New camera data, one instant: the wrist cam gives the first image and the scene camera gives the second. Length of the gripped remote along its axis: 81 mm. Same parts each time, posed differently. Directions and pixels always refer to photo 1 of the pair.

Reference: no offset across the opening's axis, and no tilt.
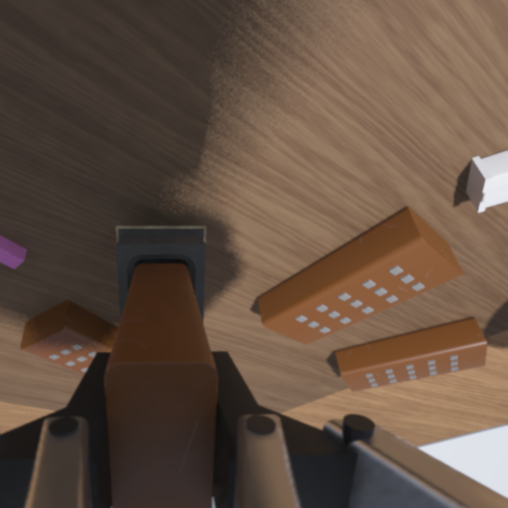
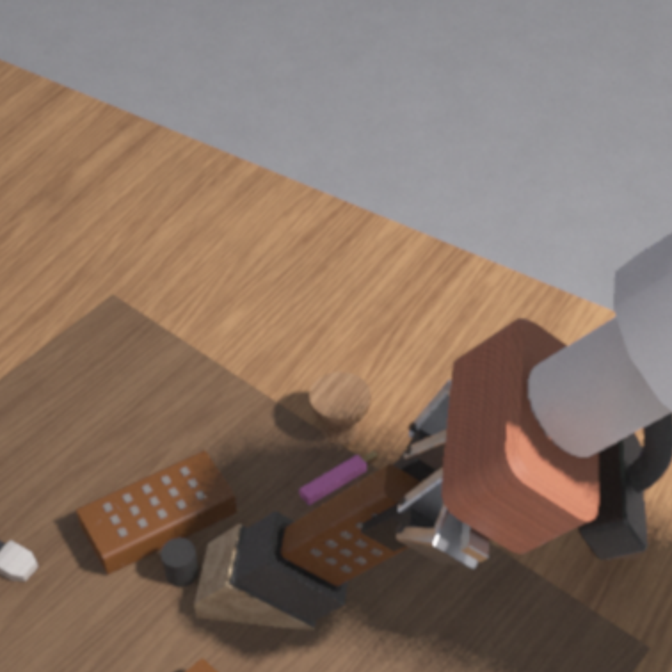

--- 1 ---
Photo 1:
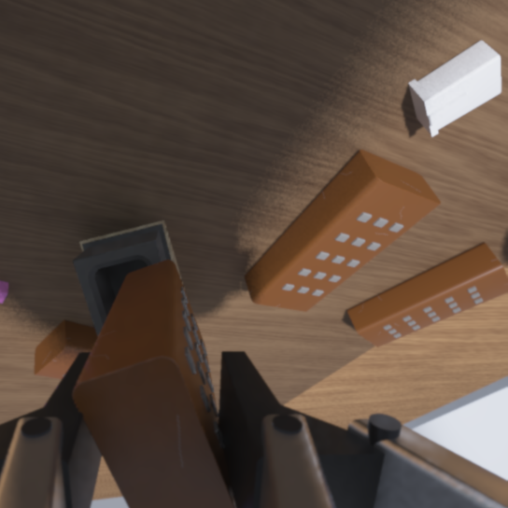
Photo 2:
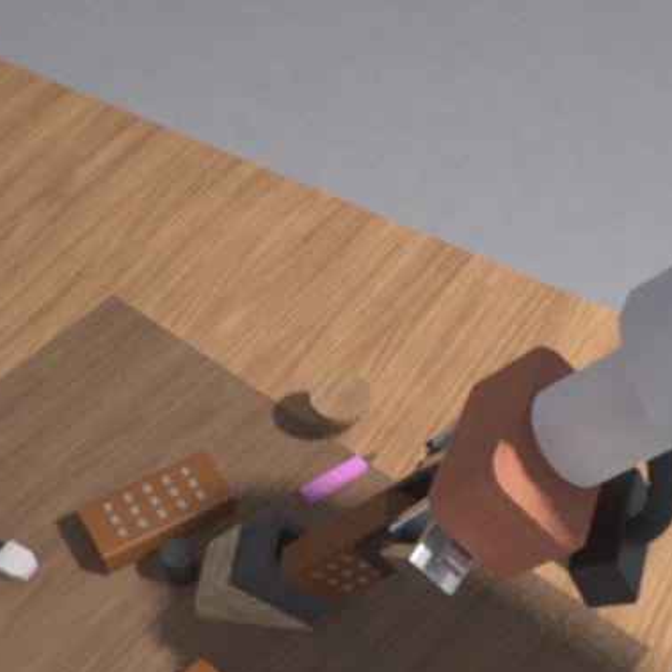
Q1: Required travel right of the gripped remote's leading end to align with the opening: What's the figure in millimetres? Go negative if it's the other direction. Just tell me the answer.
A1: -12.6
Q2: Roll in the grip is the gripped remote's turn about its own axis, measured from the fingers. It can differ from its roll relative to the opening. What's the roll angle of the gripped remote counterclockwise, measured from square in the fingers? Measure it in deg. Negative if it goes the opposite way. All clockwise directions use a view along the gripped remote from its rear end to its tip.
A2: +20
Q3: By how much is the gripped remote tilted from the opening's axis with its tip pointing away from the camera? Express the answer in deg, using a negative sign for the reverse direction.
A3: 0
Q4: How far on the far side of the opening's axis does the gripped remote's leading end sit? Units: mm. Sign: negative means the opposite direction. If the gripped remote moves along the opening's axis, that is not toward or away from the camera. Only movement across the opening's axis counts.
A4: -4.7
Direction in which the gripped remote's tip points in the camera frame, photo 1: [0.00, -0.33, 0.94]

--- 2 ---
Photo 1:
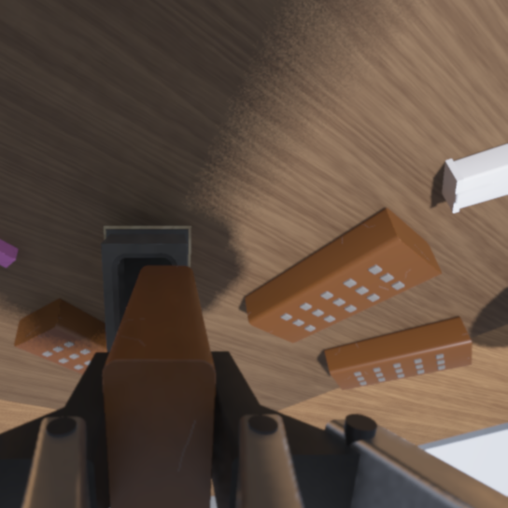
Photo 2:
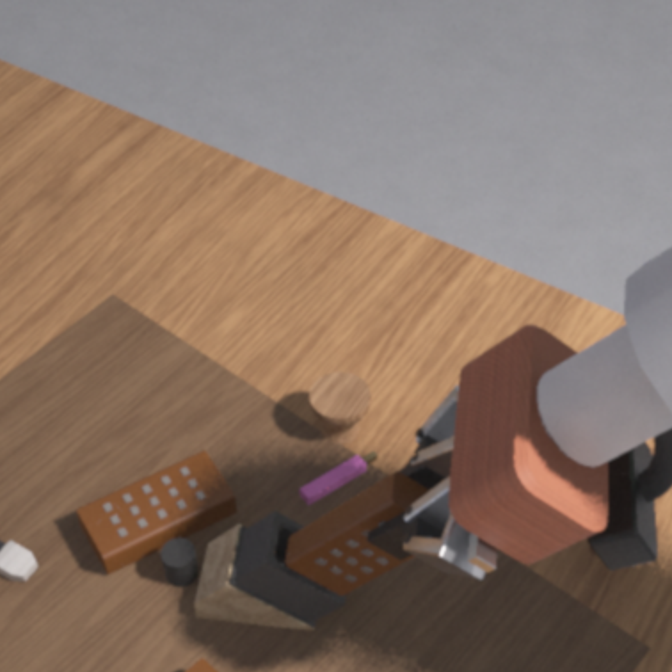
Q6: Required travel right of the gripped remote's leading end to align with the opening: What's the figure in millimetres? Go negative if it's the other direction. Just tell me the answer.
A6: -8.3
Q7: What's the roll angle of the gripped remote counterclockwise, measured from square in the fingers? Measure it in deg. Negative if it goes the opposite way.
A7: 0
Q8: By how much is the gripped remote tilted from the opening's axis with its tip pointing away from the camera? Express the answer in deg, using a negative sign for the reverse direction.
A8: 0
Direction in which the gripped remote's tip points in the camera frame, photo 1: [0.00, -0.31, 0.95]
